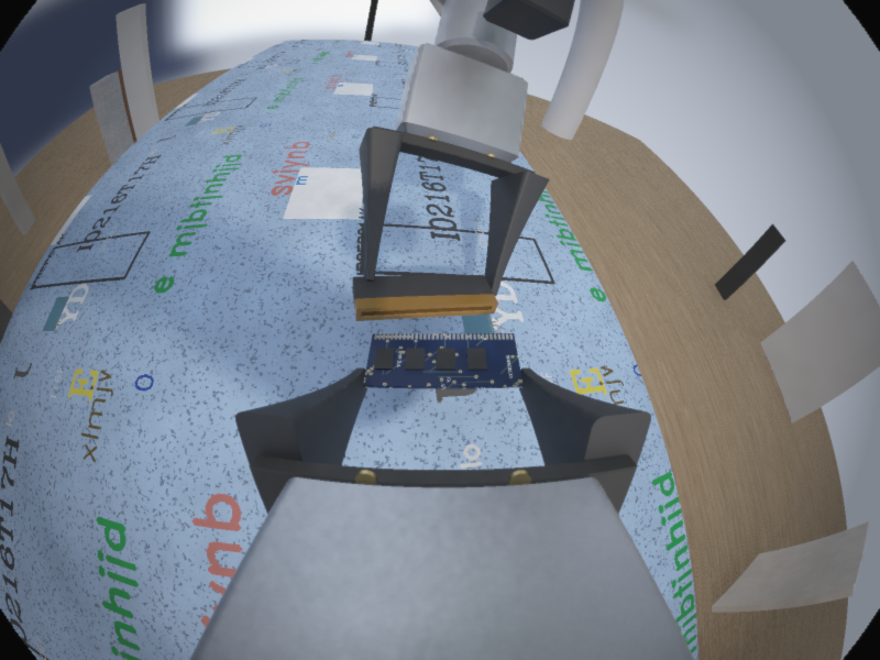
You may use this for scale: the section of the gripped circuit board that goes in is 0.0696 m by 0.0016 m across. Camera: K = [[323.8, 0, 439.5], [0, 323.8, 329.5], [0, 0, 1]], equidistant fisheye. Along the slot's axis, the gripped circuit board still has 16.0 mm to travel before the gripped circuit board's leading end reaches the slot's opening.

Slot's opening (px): (431, 311)
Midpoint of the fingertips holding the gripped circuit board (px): (443, 379)
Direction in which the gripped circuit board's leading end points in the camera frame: [0.01, -0.74, 0.67]
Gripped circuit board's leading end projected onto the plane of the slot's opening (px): (435, 310)
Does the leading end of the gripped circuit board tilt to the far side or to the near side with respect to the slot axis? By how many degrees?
Far side, 6.6°
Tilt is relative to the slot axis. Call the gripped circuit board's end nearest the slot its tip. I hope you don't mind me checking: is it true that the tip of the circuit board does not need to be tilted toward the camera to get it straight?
No
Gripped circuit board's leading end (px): (443, 334)
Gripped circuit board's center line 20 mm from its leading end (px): (443, 367)
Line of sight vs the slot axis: 49.0°
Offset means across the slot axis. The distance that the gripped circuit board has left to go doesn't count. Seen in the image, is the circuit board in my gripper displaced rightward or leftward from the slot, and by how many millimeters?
Rightward, 2.0 mm
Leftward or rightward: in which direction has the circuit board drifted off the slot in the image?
Rightward
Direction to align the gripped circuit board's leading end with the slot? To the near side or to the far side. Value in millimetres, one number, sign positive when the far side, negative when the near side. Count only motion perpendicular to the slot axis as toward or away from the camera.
-0.7
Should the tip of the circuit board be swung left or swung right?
It should be swung left.
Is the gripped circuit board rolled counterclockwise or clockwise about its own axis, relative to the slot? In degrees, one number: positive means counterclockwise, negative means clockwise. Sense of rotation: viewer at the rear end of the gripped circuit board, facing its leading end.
12.5
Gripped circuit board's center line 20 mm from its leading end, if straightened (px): (455, 368)
